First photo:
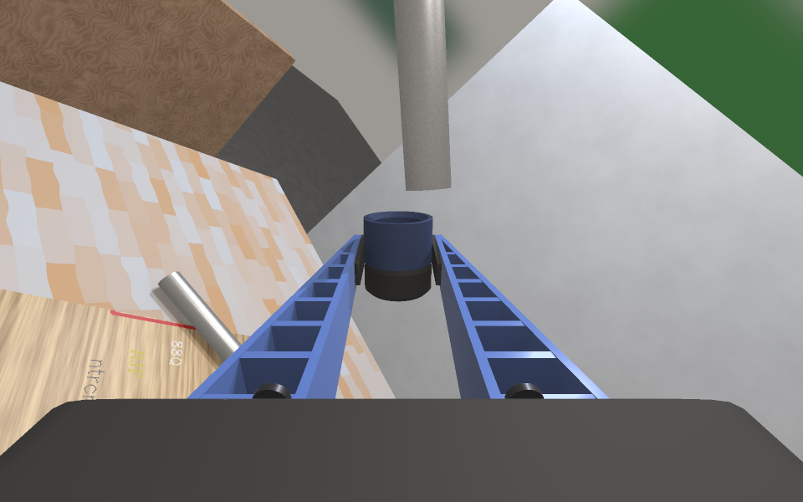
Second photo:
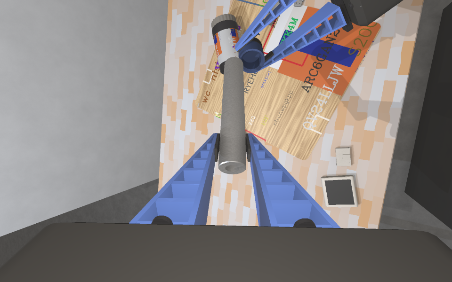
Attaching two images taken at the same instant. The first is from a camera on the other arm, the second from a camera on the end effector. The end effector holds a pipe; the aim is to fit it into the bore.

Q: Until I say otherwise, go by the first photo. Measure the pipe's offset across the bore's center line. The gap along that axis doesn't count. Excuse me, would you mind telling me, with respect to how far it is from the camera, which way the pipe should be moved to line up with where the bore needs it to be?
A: Nearer the camera
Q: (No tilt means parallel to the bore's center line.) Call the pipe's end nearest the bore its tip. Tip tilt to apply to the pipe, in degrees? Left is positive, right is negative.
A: +4°
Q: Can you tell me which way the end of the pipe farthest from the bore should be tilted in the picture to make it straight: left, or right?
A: Right
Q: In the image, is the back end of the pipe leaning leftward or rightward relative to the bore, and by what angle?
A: Leftward, 4°
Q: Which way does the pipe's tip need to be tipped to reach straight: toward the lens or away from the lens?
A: Away from the lens, by 4°.
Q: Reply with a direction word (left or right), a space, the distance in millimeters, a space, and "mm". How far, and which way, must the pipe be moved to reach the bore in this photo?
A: left 11.6 mm
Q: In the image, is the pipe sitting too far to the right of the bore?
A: Yes
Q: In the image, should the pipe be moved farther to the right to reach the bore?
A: No
